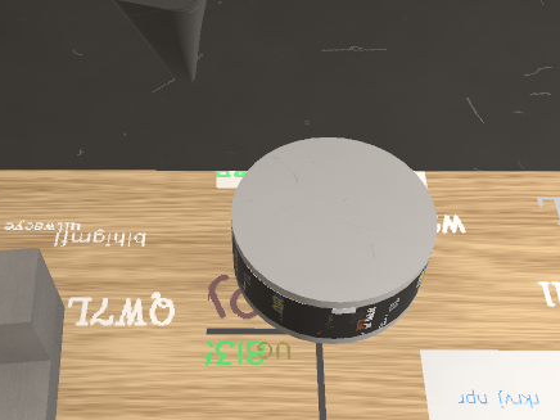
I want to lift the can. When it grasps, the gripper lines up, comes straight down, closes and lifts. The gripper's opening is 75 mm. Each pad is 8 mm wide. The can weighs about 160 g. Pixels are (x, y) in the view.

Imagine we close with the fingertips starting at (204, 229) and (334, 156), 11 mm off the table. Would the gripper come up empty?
Yes.
